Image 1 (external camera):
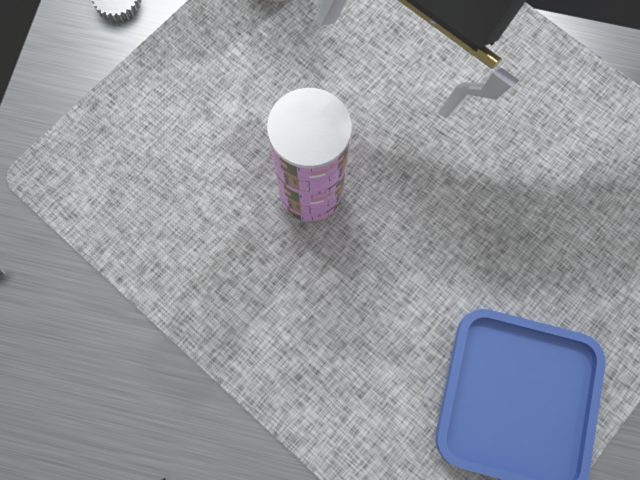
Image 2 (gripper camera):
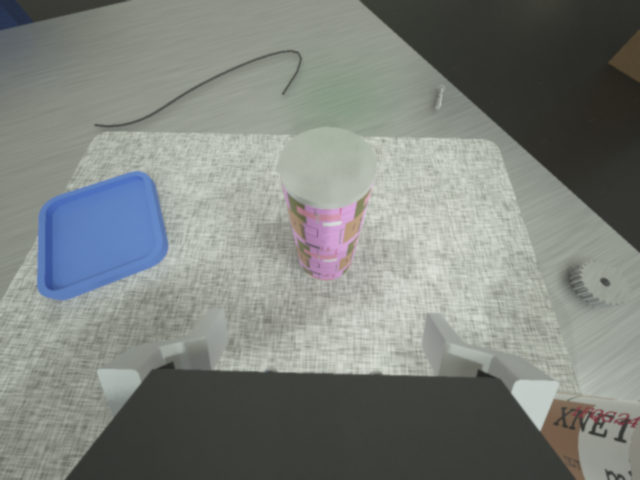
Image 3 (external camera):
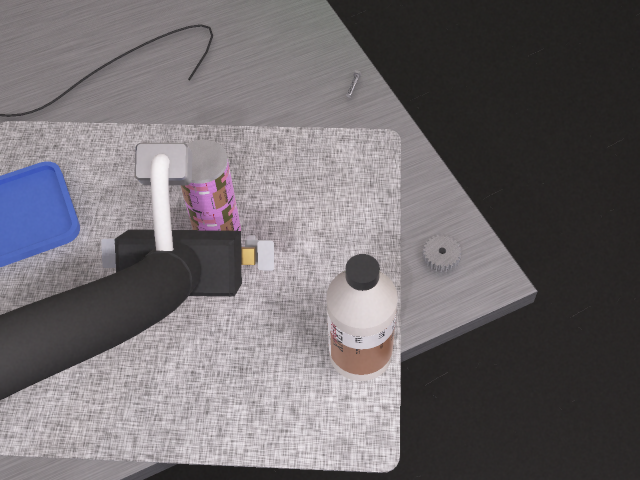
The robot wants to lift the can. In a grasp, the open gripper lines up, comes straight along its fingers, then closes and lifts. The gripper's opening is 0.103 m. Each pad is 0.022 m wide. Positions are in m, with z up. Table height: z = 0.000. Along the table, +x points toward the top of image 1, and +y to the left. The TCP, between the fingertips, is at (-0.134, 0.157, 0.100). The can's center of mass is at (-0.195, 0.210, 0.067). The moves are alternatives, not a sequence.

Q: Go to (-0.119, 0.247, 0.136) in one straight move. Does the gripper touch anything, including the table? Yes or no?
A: No

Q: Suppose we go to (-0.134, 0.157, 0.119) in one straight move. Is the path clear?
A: Yes.

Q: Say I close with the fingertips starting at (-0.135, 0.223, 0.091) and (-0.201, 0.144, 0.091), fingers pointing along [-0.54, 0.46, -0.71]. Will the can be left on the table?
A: Yes.

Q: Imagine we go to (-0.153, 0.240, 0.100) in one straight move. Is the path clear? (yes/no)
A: no

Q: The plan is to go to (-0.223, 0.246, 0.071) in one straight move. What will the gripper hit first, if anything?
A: The can

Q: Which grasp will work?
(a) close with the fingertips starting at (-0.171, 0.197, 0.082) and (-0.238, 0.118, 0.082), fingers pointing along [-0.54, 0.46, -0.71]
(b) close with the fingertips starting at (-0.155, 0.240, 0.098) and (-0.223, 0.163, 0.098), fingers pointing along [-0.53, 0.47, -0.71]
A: (b)
